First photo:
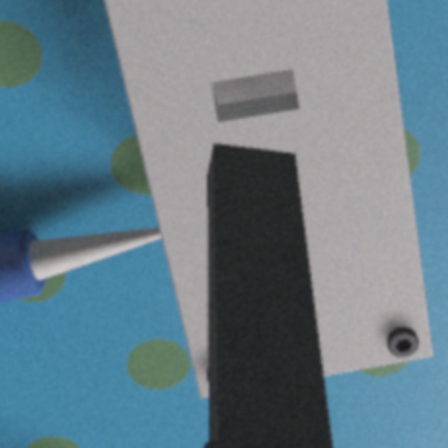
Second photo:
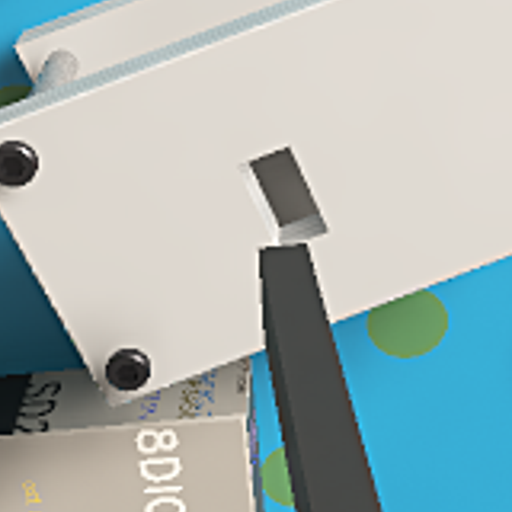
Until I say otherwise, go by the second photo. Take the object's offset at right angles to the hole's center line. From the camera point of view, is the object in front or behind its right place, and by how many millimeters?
Behind, 1.1 mm
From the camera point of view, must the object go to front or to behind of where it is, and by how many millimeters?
To front, 1.1 mm
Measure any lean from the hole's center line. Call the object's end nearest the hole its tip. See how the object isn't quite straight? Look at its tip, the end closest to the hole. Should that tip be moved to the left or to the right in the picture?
Right
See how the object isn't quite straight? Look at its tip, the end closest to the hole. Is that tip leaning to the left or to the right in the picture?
Left
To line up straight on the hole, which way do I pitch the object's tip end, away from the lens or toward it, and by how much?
Toward the lens, 3°
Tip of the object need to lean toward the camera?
Yes
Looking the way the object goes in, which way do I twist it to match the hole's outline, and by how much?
Counterclockwise, 20°
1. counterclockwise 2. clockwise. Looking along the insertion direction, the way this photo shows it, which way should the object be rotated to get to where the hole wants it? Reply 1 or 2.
1
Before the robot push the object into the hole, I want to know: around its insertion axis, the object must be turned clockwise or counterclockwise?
Counterclockwise
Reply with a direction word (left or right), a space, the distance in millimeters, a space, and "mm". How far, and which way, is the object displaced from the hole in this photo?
right 0.6 mm
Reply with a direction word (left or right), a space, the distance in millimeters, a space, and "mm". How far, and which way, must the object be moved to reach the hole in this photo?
left 0.6 mm
